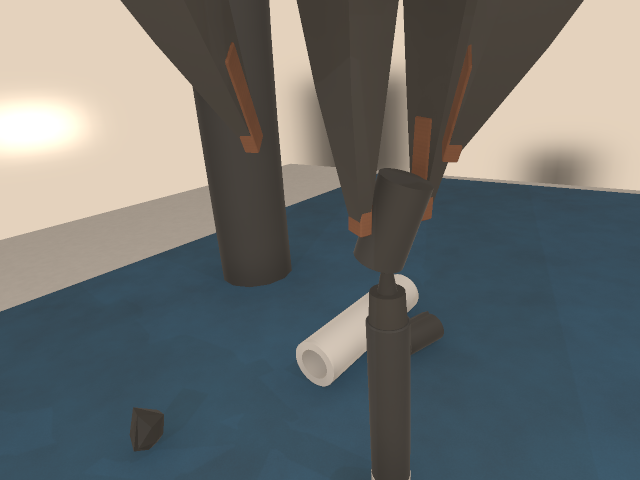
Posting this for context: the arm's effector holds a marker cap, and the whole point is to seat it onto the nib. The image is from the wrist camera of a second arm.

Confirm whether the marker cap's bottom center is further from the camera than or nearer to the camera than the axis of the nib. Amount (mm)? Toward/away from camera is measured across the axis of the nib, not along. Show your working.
Bottom at (378, 259), nib at (386, 270)
Gap along the axis ≈ 4.5 mm
Pushed straight on, it lands at (378, 269)
Its miss has a component of 1.1 px further from the camera
Scale that way ≈ 1.08 px/mm
Offset = 1.1 / 1.08 = 1.0 mm
Final answer: 1.0 mm further
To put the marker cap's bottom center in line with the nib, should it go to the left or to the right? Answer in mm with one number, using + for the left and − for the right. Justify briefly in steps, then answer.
Bottom at (378, 259), nib at (386, 270)
Gap along the axis ≈ 4.5 mm
Pushed straight on, it lands at (378, 269)
Its miss has a component of 8.3 px to the left
Scale that way ≈ 2.58 px/mm
Offset = 8.3 / 2.58 = 3.2 mm
Final answer: -3.2
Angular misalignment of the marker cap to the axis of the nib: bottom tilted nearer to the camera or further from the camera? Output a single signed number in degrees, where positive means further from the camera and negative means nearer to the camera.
5
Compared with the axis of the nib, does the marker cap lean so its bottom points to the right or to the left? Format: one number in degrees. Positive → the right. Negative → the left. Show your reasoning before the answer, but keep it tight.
Bottom at (378, 259)
30 mm back along its center line: (402, 188)
If it were straight, that would be at (376, 183)
The difference has a component of 26.5 px to the right
At about 2.81 px/mm, that's 26.5 / 2.81 = 9.4 mm
Its top leans asin(9.4 / 30) = 18° that way, so its bottom points to the left
Final answer: -18
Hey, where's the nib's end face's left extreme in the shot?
(380, 271)
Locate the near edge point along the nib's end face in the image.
(387, 273)
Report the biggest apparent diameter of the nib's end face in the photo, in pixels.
12
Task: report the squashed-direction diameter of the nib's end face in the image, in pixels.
5
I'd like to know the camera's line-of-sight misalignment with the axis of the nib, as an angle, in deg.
65
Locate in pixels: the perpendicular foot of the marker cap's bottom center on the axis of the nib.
(386, 260)
